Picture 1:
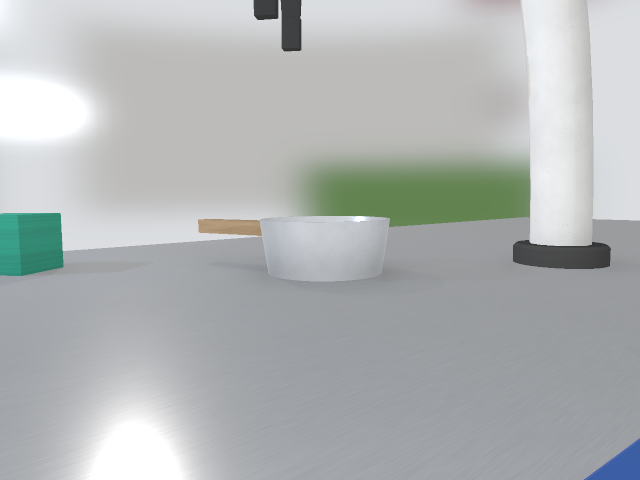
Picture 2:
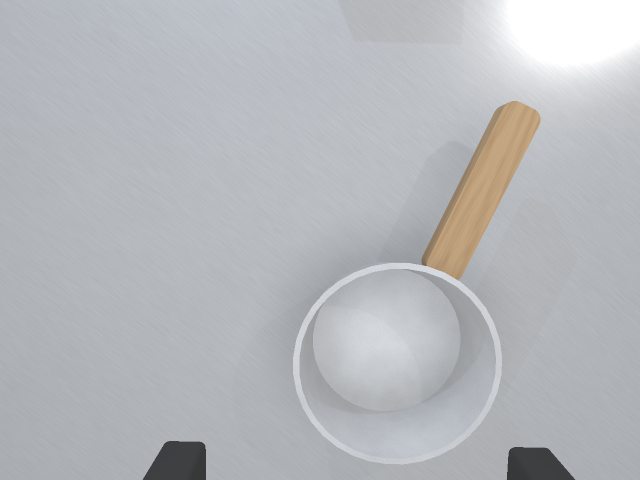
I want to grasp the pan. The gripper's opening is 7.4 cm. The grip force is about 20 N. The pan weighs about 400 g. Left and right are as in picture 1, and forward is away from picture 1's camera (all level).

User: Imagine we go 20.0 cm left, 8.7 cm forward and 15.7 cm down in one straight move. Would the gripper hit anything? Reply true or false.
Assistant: false
